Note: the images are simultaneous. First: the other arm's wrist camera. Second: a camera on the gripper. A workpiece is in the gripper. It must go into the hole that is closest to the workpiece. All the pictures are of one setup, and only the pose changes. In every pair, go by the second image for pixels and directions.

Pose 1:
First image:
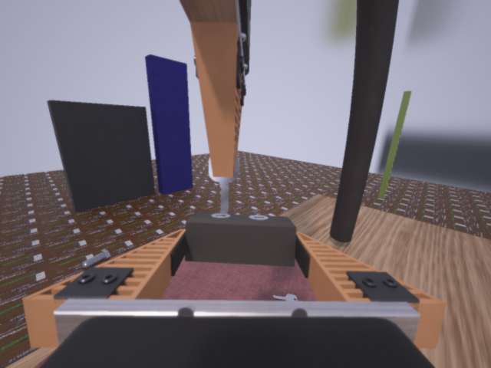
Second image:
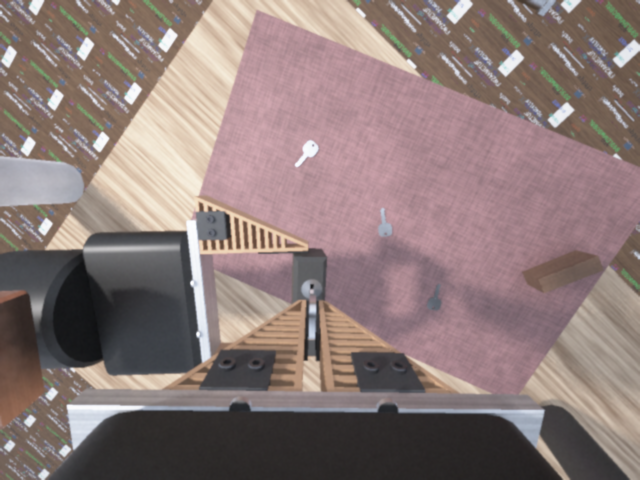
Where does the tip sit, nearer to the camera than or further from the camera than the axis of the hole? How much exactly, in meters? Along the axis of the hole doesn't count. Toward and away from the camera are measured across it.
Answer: 0.002 m further
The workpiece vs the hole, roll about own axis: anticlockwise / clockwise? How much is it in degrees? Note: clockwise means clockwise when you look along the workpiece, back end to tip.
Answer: 0°
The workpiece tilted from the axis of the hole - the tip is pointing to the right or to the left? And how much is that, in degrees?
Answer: 5° right
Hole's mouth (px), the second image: (311, 289)

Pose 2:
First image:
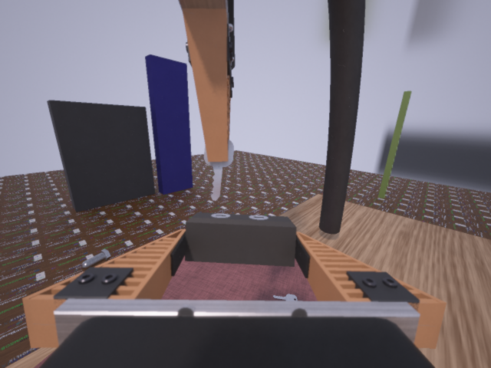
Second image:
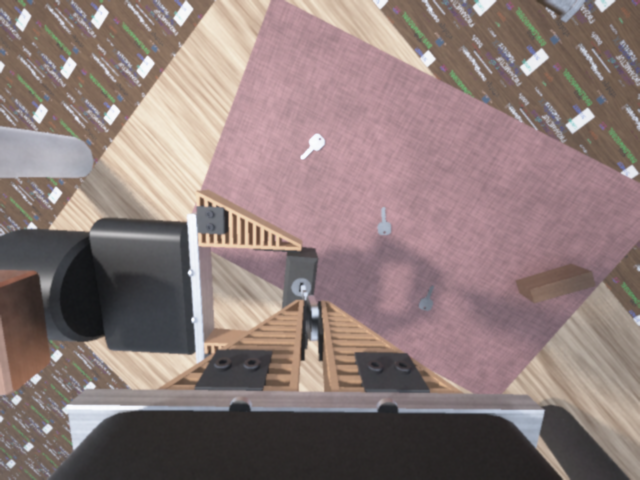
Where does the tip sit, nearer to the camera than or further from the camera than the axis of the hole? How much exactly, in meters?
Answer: 0.004 m nearer
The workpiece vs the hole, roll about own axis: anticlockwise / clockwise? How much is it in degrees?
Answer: 4° anticlockwise
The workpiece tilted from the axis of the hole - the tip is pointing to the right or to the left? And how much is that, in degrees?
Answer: 6° left
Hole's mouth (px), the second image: (301, 287)
